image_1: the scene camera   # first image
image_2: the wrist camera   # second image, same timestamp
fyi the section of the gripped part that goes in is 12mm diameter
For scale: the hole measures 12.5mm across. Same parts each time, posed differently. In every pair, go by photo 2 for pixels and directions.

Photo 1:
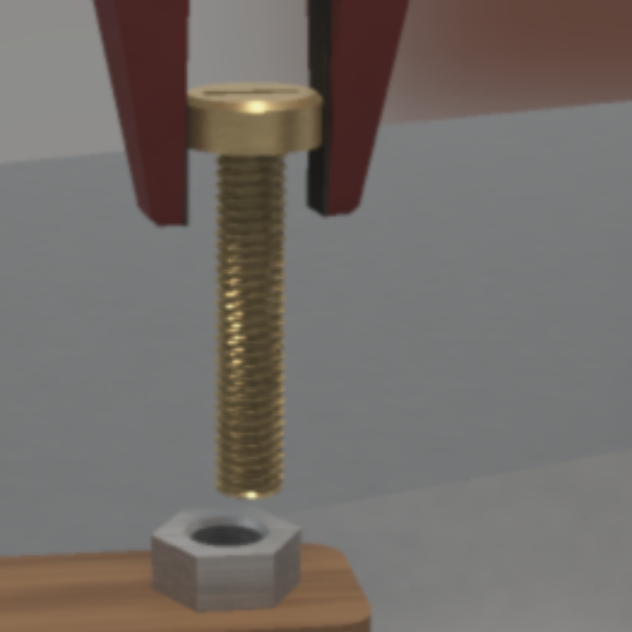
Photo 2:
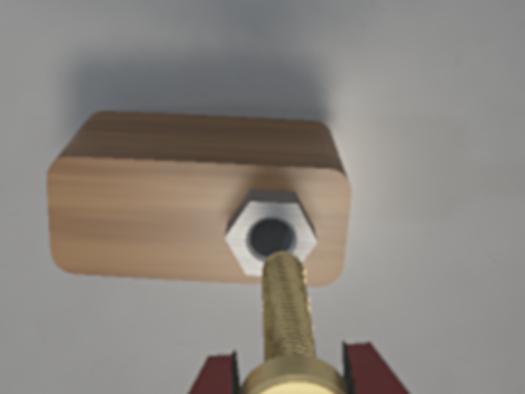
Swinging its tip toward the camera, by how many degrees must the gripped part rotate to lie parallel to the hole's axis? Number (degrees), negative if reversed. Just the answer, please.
0

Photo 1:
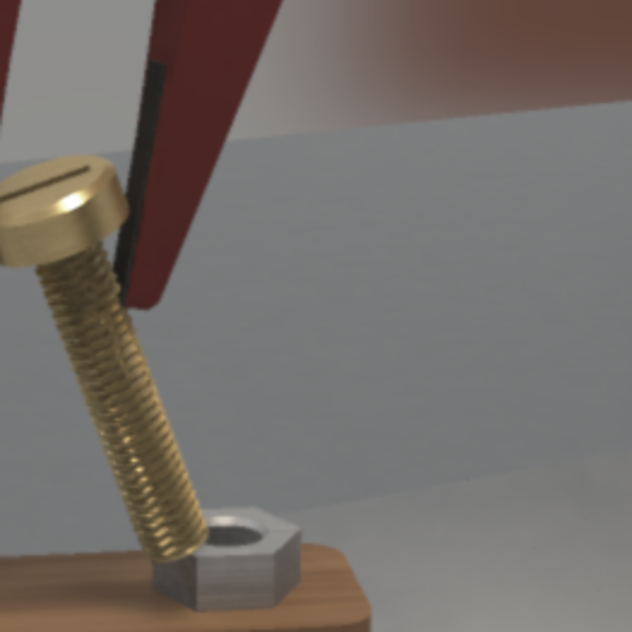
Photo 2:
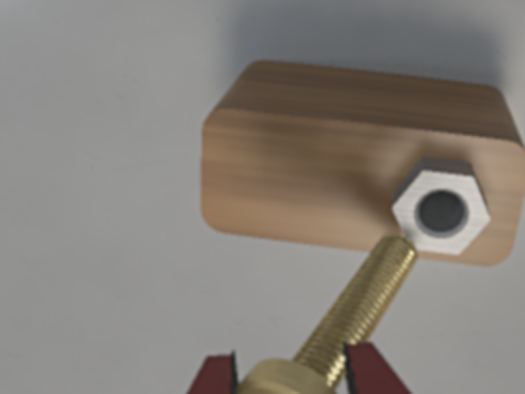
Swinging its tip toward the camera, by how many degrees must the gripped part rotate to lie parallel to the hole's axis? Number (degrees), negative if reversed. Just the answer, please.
-5
